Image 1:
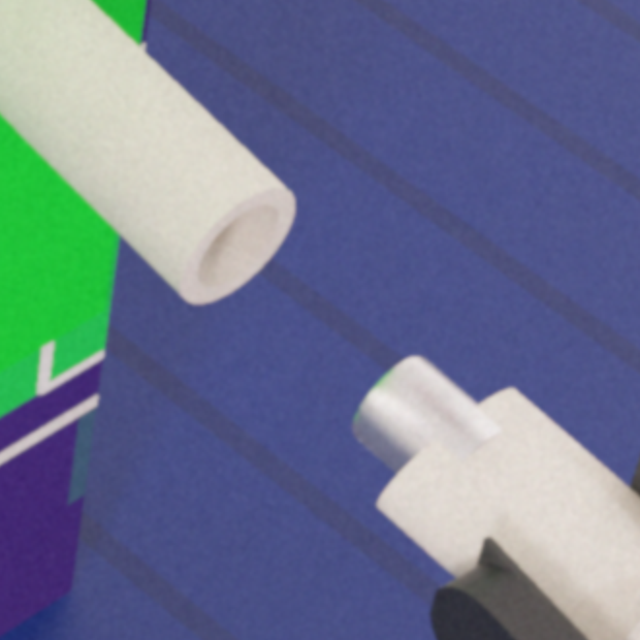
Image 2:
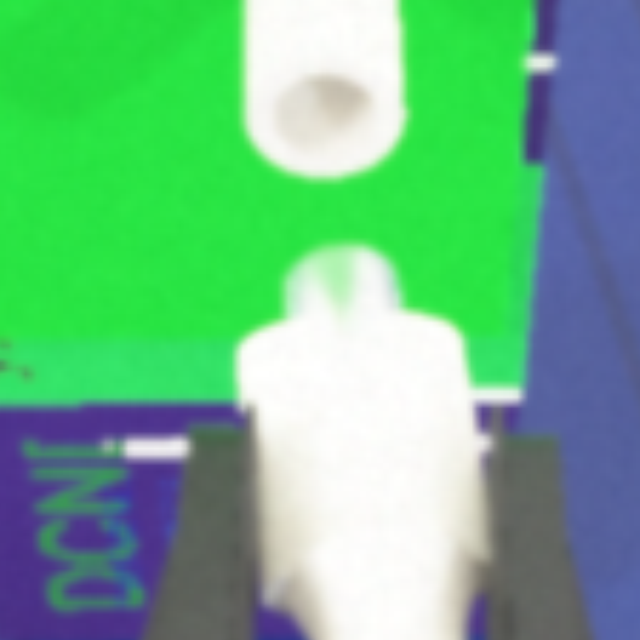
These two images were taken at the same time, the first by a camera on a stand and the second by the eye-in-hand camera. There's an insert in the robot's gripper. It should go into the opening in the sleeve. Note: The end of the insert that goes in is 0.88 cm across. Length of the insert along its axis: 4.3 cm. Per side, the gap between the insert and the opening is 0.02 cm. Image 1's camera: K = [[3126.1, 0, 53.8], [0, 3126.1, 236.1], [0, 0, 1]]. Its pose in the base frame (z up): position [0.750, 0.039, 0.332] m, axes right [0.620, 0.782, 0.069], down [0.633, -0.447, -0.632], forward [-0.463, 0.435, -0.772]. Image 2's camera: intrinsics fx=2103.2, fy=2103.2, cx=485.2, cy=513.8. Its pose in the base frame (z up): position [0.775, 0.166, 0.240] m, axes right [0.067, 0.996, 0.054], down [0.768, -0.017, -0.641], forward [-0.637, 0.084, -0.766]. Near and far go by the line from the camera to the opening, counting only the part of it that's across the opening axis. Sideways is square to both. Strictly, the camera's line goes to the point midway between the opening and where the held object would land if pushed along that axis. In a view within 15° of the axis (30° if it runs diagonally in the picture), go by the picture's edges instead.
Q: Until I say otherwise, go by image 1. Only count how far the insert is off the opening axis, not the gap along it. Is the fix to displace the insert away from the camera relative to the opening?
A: No
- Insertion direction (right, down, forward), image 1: [-0.62, -0.63, 0.46]
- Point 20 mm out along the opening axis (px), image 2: (329, 282)
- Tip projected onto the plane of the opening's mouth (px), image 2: (335, 131)
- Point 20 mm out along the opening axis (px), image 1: (394, 399)
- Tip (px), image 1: (387, 395)
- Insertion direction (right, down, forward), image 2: [-0.07, -0.77, 0.64]
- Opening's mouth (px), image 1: (238, 246)
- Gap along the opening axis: 18.6 mm
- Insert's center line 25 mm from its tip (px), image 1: (612, 593)

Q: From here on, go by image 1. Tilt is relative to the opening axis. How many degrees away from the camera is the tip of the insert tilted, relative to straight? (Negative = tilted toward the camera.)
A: -4°

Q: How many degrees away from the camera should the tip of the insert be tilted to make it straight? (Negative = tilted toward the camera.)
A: 4°
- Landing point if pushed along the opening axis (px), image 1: (243, 253)
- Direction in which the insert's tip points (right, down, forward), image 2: [-0.14, -0.78, 0.61]
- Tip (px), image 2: (340, 285)
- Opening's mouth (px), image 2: (325, 116)

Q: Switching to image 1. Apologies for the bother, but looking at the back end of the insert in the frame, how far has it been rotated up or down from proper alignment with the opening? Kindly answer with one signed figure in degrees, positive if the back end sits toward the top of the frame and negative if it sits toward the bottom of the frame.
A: +3°
